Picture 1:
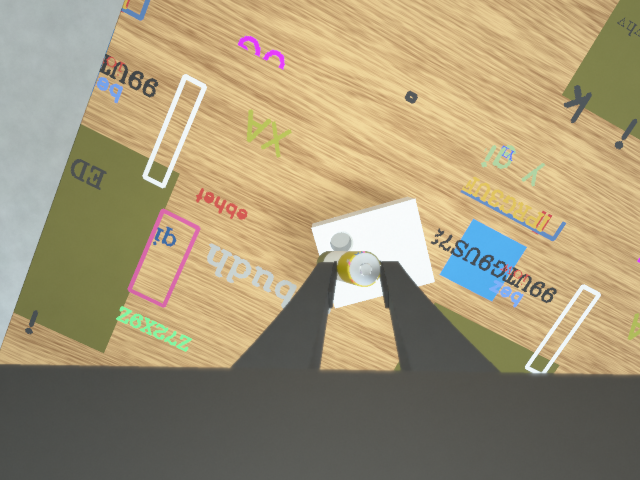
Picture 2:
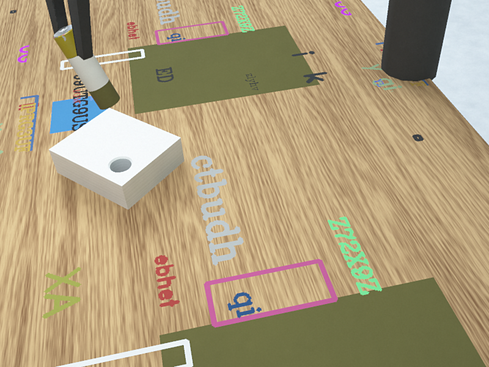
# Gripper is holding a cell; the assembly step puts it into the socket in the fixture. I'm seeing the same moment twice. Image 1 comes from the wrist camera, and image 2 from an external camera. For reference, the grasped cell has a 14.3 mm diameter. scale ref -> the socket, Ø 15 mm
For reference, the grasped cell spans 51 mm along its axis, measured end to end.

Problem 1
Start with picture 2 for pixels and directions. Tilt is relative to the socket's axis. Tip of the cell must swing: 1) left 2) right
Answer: 1
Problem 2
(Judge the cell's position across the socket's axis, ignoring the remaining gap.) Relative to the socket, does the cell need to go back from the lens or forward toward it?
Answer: Back from the lens, 8.1 mm.
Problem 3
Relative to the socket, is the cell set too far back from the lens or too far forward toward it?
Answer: Too far forward toward the lens, 8.1 mm.
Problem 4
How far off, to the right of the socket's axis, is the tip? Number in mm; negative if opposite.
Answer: 3.5
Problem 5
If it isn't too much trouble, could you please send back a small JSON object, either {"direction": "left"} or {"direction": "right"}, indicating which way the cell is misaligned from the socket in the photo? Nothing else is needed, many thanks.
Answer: {"direction": "right"}
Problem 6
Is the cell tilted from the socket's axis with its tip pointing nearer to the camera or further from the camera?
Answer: nearer
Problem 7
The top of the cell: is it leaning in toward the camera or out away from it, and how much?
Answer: Out away from the camera, 11 degrees
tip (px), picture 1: [329, 264]
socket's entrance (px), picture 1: [340, 243]
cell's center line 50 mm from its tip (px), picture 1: [365, 269]
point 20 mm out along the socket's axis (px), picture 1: [342, 249]
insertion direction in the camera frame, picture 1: [0.01, -0.19, 0.98]
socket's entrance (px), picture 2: [120, 164]
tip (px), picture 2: [110, 103]
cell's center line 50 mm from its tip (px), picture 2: [63, 30]
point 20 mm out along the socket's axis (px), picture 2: [114, 141]
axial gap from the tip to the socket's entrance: 54.6 mm
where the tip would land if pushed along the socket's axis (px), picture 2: [127, 170]
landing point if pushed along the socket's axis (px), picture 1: [328, 243]
